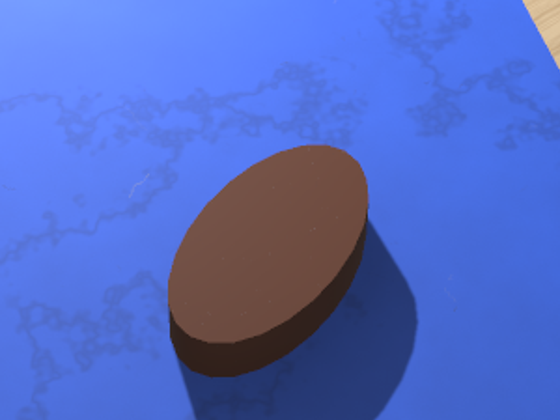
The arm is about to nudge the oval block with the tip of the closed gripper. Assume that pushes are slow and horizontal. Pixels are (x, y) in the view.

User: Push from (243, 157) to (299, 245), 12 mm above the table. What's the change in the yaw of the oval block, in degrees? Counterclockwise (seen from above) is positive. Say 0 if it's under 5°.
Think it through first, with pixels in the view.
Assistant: In the view, it goes mostly down.
The center of mass is at (269, 257).
The push's line passes right of the center of mass.
Pushing down, right of the center of mass, turns it clockwise.
Answer: -20
